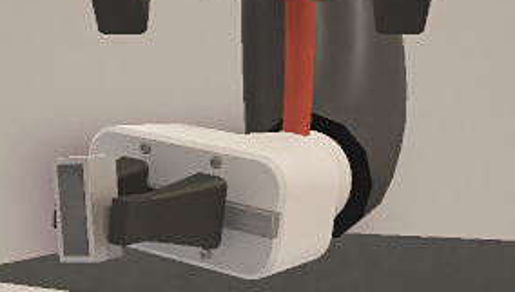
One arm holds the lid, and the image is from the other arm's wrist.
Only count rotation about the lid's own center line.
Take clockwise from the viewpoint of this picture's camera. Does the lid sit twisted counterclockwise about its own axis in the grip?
Yes
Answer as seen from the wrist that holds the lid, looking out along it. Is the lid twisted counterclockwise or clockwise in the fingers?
Clockwise
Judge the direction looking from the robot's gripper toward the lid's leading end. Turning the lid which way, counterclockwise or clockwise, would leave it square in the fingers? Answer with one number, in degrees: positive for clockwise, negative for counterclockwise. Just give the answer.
-12.0
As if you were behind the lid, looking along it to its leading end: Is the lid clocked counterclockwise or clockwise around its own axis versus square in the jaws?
Clockwise
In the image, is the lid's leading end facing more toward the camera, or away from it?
Toward
